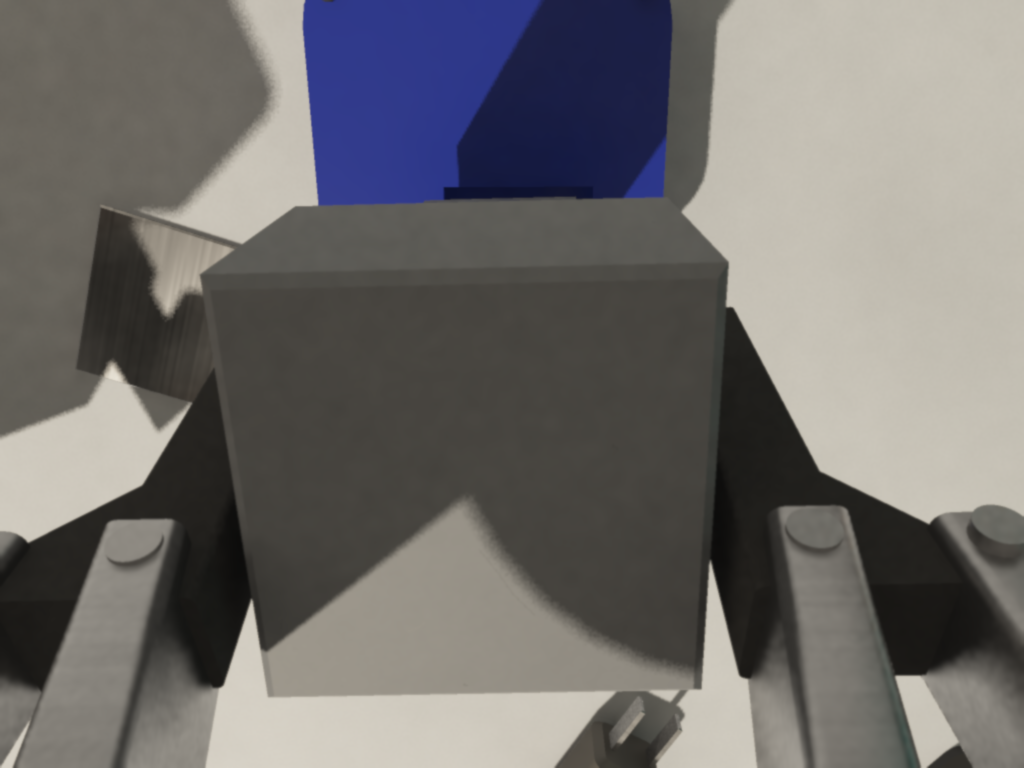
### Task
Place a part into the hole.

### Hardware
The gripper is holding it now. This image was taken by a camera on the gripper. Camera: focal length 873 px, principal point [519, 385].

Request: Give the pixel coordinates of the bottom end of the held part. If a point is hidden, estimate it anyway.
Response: [501, 242]

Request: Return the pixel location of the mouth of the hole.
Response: [518, 233]

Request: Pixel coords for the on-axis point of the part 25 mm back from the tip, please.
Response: [498, 273]

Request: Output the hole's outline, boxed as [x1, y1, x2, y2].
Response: [443, 186, 593, 277]

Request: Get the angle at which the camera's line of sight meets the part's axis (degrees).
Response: 12.1

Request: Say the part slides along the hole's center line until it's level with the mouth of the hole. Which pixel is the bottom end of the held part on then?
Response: [502, 231]

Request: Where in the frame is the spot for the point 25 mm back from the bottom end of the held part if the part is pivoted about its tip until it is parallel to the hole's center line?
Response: [498, 273]

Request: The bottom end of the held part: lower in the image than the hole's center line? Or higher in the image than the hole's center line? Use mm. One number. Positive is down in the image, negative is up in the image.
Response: -0.4

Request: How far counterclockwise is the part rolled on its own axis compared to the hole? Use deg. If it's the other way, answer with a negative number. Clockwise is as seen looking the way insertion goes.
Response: 1.1

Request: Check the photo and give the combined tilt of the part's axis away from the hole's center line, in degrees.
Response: 0.0
